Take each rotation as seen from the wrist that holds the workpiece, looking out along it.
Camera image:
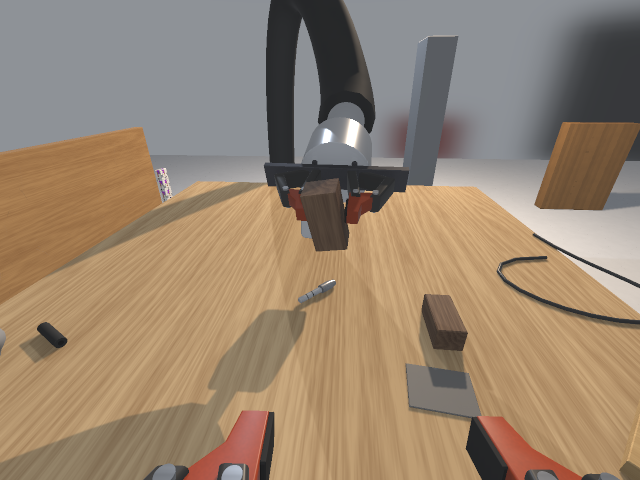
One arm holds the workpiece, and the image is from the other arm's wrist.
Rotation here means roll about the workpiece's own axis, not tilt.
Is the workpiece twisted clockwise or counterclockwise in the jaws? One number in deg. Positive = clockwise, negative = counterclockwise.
11

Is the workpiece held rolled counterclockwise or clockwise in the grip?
clockwise
